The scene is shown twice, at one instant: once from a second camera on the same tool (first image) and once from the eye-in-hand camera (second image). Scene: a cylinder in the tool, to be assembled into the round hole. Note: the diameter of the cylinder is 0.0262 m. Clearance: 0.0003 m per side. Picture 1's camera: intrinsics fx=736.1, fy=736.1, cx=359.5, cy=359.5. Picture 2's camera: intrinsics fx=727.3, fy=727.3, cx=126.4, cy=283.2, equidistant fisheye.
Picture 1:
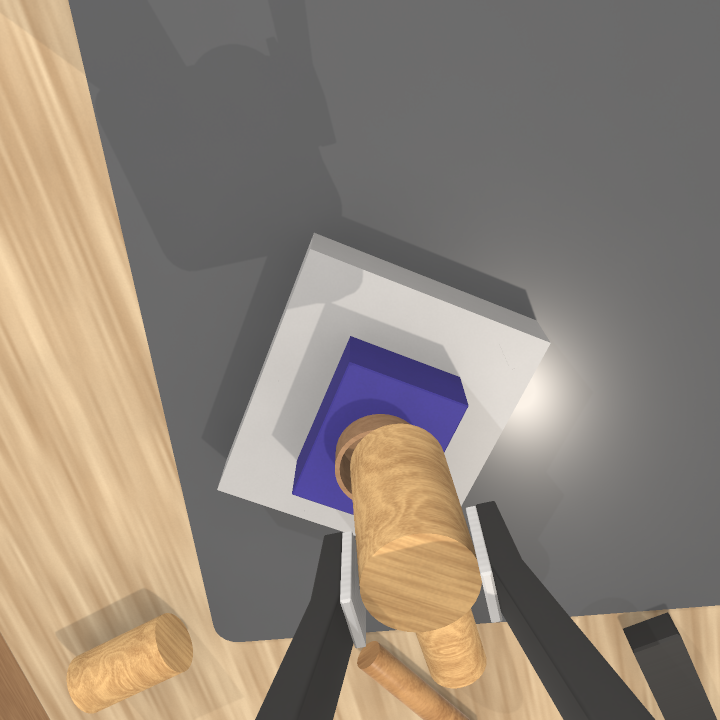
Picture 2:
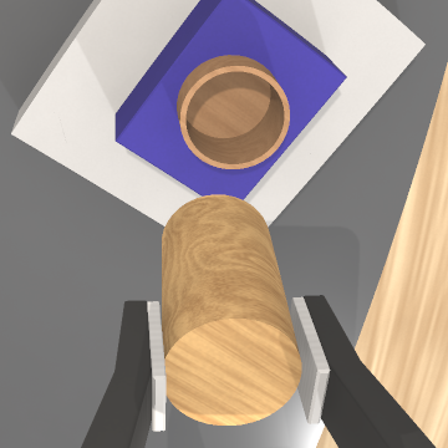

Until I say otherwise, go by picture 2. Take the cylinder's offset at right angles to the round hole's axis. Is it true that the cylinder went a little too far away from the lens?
Yes
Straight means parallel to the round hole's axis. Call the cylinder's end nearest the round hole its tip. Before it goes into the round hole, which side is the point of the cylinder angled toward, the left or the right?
It's angled toward the right.
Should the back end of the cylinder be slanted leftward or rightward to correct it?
It should be slanted rightward.
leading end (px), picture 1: (397, 466)
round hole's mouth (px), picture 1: (380, 469)
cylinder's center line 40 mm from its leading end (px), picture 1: (416, 559)
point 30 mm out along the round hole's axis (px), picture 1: (383, 525)
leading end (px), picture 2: (216, 243)
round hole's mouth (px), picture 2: (235, 118)
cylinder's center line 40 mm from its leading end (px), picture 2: (228, 347)
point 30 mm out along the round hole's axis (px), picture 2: (255, 164)
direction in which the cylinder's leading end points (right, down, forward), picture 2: [0.04, -0.55, 0.83]
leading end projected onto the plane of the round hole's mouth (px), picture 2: (201, 185)
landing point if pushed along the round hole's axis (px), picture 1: (393, 411)
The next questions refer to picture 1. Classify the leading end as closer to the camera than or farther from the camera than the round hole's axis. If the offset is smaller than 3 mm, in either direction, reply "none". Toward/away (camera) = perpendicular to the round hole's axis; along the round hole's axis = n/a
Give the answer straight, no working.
closer
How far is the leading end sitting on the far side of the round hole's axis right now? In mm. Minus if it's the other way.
-20.9
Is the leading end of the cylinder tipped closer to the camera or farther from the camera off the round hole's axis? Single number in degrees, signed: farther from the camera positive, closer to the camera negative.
0
